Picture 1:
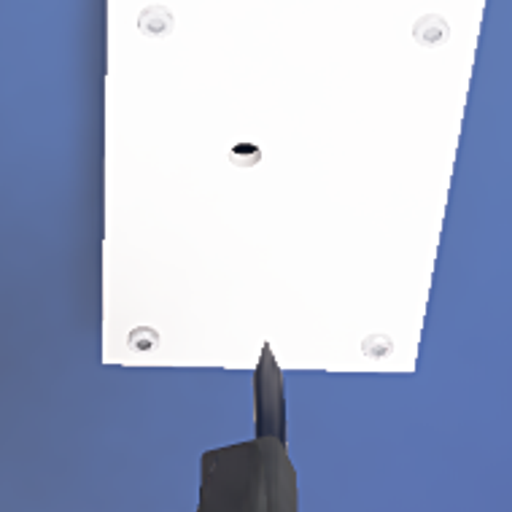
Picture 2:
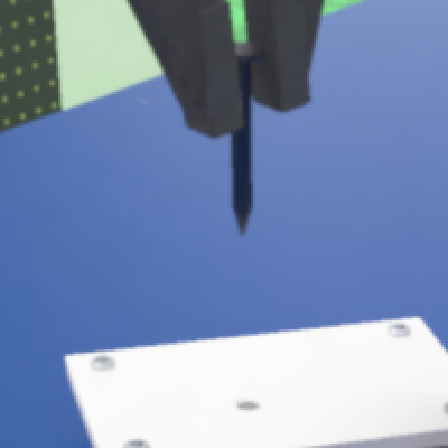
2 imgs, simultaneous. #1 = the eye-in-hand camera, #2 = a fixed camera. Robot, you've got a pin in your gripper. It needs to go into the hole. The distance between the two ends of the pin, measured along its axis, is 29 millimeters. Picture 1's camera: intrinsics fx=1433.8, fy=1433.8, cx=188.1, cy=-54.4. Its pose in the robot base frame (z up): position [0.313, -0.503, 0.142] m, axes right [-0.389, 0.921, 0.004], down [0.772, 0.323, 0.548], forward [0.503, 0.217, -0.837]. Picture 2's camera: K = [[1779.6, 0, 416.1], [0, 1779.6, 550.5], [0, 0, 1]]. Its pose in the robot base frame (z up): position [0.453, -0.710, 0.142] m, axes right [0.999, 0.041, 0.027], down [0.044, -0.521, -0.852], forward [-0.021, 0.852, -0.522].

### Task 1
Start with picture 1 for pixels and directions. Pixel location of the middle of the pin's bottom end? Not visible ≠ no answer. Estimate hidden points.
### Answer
(266, 341)

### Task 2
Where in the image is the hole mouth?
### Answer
(245, 158)

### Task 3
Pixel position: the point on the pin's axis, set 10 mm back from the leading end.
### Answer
(270, 420)

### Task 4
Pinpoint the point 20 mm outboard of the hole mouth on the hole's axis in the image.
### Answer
(252, 280)

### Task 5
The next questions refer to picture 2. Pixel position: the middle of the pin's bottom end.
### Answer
(242, 235)

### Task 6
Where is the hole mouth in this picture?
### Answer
(249, 403)

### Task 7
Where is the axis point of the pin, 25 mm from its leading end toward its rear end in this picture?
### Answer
(240, 77)

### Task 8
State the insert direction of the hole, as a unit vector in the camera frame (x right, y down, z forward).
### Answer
[-0.03, 0.85, 0.52]

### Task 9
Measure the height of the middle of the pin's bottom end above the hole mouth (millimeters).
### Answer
29 mm

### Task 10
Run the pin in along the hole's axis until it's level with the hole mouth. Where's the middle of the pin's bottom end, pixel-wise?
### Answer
(247, 400)

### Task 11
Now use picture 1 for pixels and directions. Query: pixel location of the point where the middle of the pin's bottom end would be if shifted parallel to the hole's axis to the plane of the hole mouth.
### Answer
(254, 158)

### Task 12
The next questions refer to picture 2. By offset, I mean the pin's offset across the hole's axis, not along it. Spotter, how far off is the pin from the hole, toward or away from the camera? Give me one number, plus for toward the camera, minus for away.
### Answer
-1 mm

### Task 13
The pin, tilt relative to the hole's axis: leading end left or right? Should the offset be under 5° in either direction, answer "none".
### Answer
none
